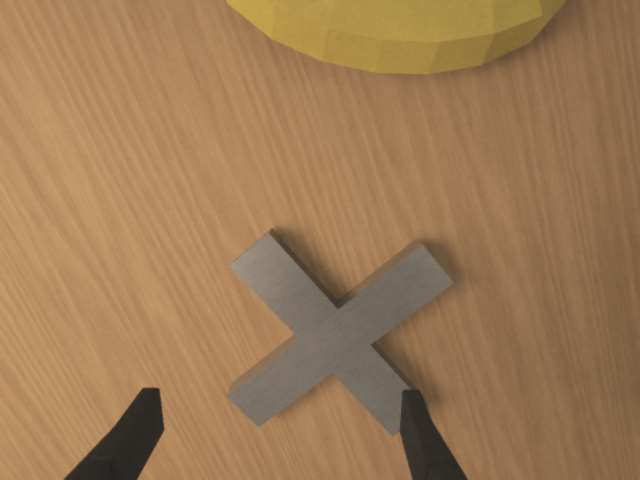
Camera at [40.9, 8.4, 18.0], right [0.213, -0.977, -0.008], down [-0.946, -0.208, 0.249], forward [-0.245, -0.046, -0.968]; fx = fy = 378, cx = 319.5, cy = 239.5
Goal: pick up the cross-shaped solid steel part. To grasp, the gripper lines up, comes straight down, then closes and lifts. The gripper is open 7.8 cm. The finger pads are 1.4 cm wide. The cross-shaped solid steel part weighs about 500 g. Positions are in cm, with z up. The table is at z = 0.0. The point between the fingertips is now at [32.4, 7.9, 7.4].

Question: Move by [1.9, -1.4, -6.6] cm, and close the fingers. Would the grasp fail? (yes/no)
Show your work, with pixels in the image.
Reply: Open fingertips: [251, 289] and [411, 290]
Their height above the table: 0.8 cm
Way in: a finger hits the cross-shaped solid steel part at [413, 308].
Answer: yes

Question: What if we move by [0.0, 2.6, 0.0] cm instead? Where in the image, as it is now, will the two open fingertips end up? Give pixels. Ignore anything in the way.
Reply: [84, 393] and [324, 395]

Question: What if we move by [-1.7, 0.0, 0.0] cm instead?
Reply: [156, 450] and [386, 452]

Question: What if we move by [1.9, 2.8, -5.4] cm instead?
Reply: [156, 280] and [328, 281]
